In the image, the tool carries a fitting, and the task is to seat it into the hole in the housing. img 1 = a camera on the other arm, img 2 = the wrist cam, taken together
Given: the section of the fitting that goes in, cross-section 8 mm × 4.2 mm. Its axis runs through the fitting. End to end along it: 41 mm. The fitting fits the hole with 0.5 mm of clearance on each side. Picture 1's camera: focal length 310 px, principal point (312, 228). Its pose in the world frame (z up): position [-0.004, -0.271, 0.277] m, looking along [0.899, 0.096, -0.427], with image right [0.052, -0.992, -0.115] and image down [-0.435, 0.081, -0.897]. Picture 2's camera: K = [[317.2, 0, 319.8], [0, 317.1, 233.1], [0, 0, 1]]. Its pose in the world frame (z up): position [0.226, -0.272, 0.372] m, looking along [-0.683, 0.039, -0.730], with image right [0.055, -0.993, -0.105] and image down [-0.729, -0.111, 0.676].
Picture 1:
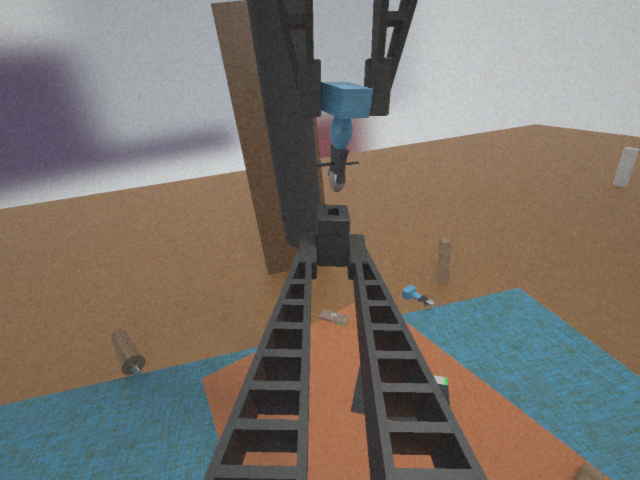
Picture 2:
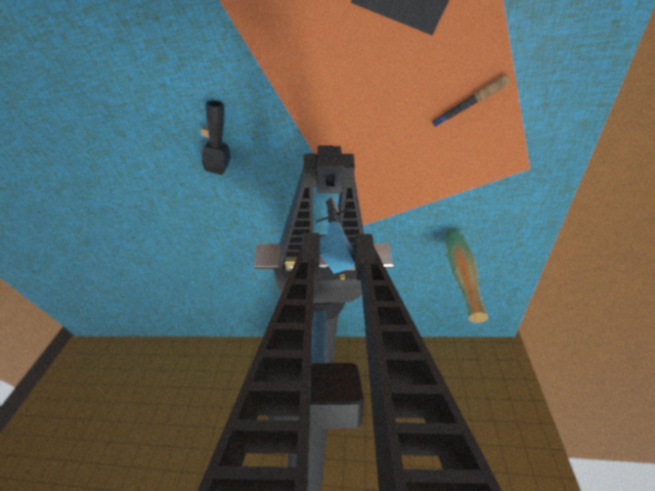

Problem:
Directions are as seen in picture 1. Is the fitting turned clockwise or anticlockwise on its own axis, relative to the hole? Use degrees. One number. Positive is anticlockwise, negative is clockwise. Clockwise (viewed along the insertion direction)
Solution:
25
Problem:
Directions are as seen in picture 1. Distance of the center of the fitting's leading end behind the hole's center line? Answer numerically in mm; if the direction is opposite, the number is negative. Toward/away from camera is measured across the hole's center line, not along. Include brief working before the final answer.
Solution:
Picture 1: tip at (335, 190), hole at (333, 211)
Picture 2: tip at (331, 199), hole at (330, 180)
Let g be the gap along the axis, d the offset away from picture 1's camera, and s the offset to the right in picture 1
s ≈ 0.4 mm
In picture 1 it looks 9.1 mm out along the axis: 0.92 g + 0.39 d = 9.1
In picture 2 it looks 10.4 mm out along the axis: 0.56 g - 0.82 d + 0.14 s = 10.4
Solving: g = 11.8 mm, d = -4.5 mm
So: -4.5
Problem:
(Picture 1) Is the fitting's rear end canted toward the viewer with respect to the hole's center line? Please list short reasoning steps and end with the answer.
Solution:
If it were straight, the fitting would be seen about 71° from end-on
It's seen about 66° from end-on
Its rear end leans 71 - 66 = 5° toward the viewer, so its tip points away from the viewer
So: Yes
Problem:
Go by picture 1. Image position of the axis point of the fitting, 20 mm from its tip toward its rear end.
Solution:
(339, 143)
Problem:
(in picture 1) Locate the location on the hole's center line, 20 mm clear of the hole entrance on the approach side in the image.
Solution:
(335, 168)
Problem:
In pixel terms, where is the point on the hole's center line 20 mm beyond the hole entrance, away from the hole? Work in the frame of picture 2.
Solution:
(332, 202)
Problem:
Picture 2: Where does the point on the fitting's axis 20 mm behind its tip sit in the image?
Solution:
(334, 227)
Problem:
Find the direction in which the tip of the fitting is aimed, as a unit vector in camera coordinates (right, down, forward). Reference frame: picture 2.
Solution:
[-0.07, -0.75, 0.66]
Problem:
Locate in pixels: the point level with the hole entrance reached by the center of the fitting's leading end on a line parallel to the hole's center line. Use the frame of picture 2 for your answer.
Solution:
(330, 187)
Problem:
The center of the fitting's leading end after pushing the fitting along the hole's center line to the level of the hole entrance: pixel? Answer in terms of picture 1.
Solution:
(334, 215)
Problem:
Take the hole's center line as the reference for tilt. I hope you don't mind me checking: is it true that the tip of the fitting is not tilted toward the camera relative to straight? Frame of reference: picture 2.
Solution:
No
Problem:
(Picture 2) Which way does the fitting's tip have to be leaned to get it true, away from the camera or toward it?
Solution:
Away
